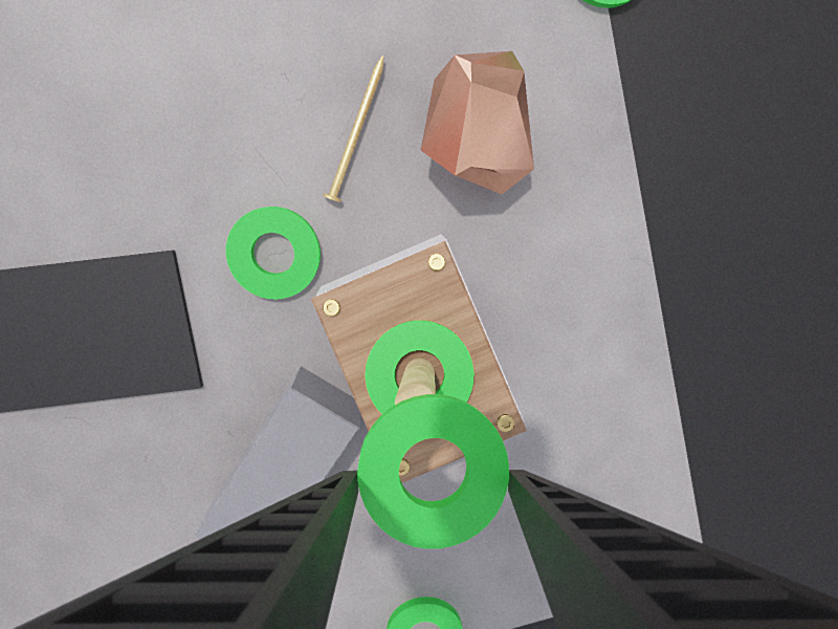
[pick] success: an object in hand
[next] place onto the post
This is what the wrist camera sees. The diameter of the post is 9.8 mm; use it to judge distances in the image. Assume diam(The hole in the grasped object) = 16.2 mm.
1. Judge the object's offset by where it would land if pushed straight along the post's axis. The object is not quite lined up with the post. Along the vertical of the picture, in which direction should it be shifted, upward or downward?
Upward
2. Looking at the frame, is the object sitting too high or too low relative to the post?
Too low
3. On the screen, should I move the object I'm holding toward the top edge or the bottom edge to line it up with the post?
top
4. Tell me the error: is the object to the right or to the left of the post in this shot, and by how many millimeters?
To the right, 4 millimeters
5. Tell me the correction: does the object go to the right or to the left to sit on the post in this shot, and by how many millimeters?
To the left, 4 millimeters
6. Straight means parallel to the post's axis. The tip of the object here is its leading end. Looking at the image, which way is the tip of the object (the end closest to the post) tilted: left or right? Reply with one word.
left
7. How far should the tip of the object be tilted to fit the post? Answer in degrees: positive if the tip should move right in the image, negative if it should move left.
+5°
